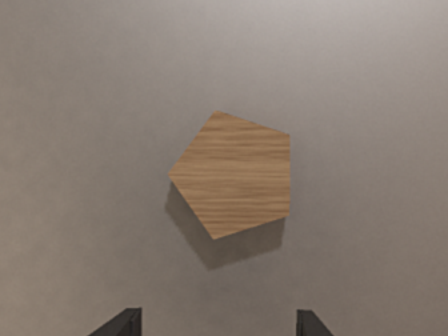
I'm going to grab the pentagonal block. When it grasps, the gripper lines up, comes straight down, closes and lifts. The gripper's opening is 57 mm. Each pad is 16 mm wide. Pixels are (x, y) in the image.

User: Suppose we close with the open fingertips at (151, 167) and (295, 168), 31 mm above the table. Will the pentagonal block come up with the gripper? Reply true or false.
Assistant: false
